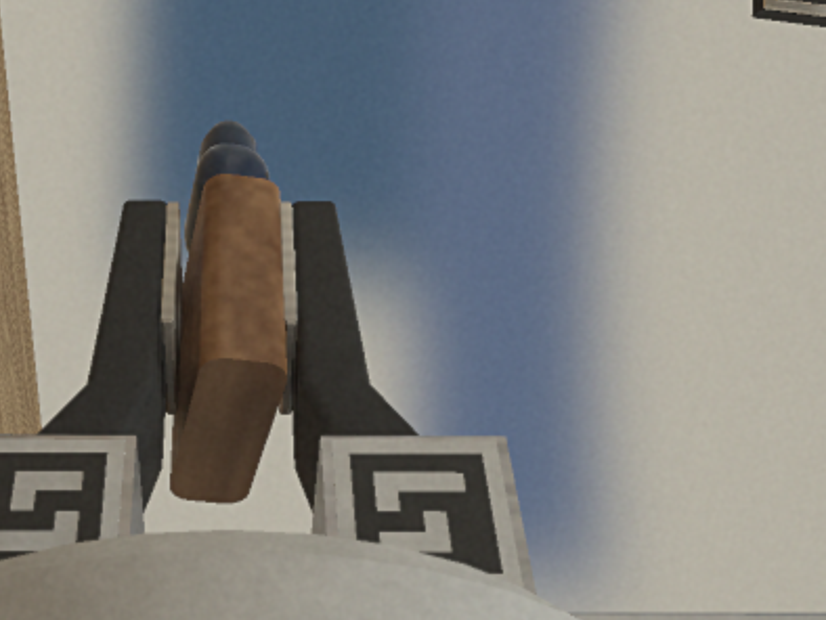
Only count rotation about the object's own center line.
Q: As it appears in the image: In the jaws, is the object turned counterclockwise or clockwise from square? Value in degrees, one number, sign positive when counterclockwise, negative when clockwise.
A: -9.9
